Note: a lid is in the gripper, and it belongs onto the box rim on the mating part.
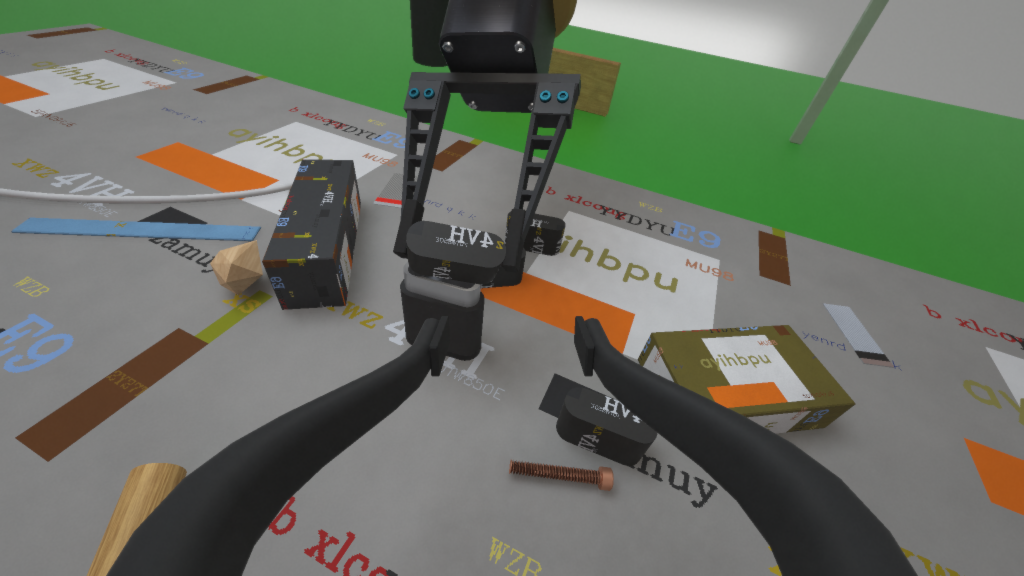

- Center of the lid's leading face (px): x=453, y=263
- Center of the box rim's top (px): x=441, y=274
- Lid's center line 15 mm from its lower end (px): x=455, y=251
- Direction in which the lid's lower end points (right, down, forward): [-0.21, 0.30, 0.93]
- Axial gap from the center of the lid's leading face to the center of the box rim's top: 5.7 mm
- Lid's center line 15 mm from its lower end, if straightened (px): x=453, y=238
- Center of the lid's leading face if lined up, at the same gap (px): x=441, y=265
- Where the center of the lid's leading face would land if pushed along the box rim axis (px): x=453, y=272

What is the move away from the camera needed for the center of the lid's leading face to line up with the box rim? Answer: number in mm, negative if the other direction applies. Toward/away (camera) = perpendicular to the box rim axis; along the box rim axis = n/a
-1.2

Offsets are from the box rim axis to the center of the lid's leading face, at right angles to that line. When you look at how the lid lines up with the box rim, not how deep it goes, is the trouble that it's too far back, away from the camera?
Yes

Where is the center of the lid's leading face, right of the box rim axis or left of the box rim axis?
Right

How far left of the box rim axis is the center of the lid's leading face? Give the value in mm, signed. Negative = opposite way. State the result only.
-5.4

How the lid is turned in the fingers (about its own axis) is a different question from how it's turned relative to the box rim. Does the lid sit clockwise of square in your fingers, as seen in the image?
No

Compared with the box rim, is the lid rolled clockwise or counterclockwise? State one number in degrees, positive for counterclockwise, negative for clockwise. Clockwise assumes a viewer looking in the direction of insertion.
15

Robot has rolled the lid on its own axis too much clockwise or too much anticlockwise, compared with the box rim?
anticlockwise

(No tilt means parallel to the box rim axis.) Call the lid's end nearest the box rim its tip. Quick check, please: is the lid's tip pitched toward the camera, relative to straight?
No

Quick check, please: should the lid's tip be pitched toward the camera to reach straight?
Yes

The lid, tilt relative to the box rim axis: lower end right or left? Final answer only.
Left

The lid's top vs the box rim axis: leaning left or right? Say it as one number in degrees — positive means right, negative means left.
4
